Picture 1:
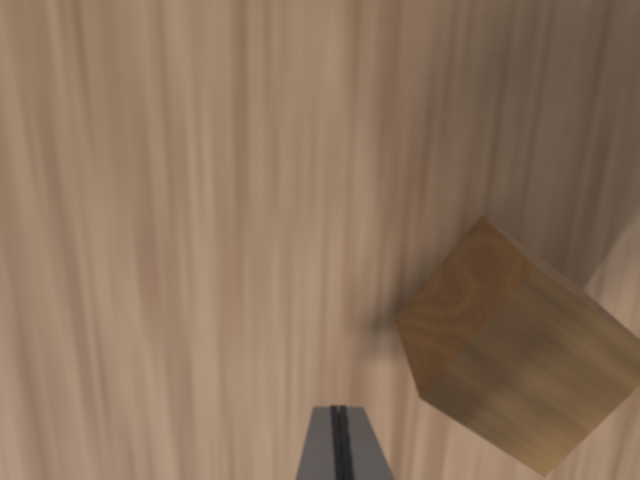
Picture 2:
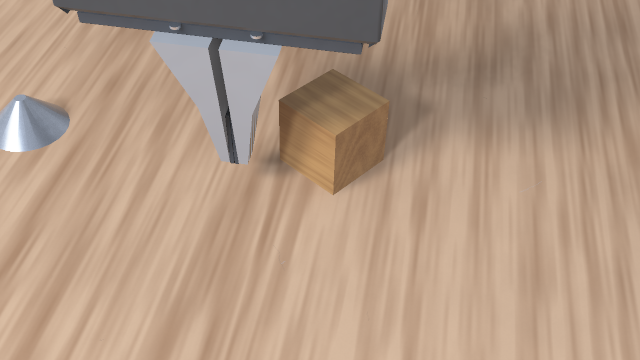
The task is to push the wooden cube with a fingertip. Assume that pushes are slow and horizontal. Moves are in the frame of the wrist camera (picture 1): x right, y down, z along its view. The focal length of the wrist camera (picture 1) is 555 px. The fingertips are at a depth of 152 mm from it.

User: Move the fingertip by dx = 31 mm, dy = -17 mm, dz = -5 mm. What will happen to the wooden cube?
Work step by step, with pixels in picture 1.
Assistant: The push goes from (337, 418) to (454, 359).
In picture 1, it goes mostly right.
The center of mass is at (511, 337). Projected to the push's height, it's at (508, 333).
The push's line passes through the center of mass.
Pushing right, through the center of mass, slides it with almost no turn.
Answer: It slides along with almost no turn.

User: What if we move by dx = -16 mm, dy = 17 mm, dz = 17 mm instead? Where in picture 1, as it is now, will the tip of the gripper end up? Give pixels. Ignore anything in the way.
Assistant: (282, 455)
